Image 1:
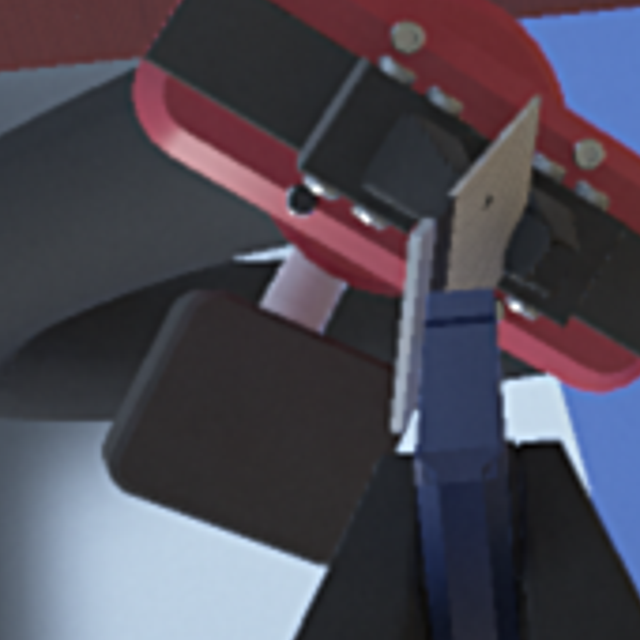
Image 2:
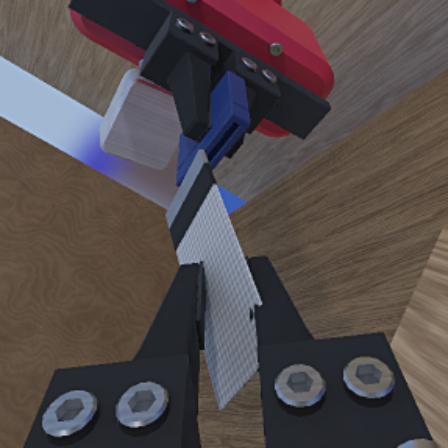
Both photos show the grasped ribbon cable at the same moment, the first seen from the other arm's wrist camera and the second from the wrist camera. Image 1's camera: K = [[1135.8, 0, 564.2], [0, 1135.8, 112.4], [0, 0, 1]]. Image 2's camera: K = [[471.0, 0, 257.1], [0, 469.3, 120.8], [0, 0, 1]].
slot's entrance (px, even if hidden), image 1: (472, 425)
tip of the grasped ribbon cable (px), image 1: (405, 337)
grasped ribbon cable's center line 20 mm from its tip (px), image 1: (472, 248)
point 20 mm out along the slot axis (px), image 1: (471, 314)
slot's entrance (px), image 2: (212, 155)
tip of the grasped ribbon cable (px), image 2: (183, 183)
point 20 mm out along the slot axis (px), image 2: (213, 212)
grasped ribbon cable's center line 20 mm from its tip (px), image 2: (208, 260)
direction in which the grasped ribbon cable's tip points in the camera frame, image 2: [-0.34, -0.65, 0.68]
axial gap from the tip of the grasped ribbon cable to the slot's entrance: 11.9 mm
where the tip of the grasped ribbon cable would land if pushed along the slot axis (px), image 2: (185, 152)
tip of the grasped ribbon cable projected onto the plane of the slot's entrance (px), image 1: (398, 406)
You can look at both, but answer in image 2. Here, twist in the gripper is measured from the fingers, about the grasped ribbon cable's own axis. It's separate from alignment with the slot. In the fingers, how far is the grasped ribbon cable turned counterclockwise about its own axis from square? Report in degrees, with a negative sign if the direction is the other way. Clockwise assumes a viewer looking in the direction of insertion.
-29
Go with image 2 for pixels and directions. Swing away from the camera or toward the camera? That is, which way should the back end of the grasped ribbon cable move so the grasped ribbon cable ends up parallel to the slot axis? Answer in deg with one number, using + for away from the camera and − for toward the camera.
-10
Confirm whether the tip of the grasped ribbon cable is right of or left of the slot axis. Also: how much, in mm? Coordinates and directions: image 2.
6.5 mm left
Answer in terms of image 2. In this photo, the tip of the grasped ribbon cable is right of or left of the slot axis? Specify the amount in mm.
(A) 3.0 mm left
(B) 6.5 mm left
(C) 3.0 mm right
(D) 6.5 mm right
B
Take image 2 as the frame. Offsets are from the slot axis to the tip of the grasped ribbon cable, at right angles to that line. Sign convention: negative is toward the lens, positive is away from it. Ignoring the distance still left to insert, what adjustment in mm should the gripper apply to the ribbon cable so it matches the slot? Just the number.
1.1
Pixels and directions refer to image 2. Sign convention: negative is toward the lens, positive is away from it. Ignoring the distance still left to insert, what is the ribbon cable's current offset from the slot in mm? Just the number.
-1.1
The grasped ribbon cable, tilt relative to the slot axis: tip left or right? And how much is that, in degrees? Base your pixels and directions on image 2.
16 degrees left
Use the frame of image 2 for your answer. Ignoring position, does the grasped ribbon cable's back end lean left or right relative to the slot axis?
right
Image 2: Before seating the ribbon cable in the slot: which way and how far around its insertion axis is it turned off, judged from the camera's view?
counterclockwise 11°
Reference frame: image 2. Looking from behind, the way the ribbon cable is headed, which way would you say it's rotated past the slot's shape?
Counterclockwise.
